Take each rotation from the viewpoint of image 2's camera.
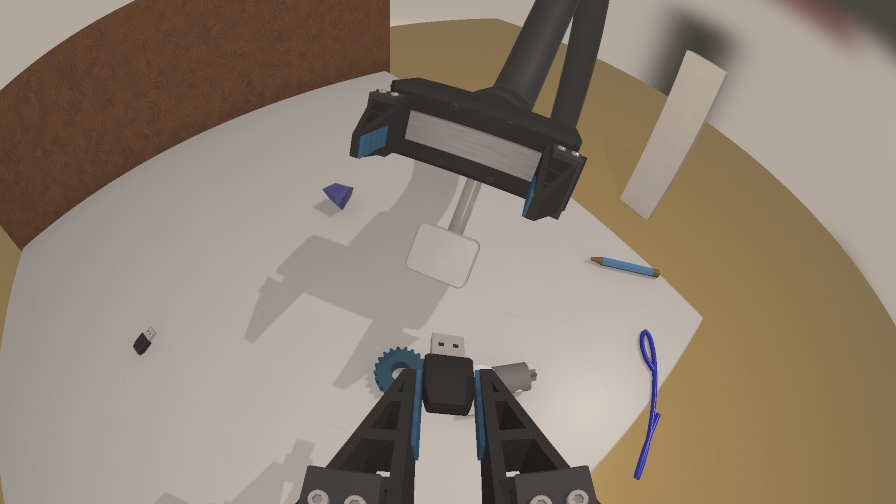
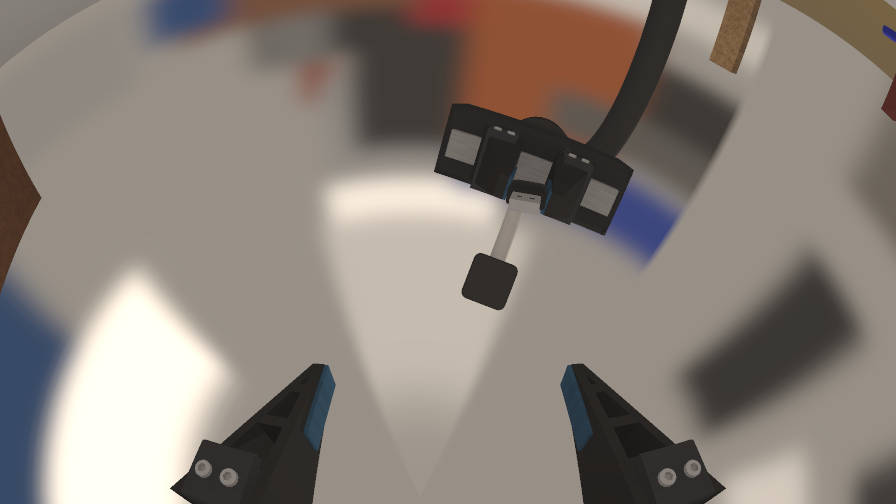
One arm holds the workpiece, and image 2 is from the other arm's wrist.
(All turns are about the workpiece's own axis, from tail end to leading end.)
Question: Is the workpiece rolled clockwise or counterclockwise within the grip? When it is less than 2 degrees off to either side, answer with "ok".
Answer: counterclockwise
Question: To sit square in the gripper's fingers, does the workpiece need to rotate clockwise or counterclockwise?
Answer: clockwise
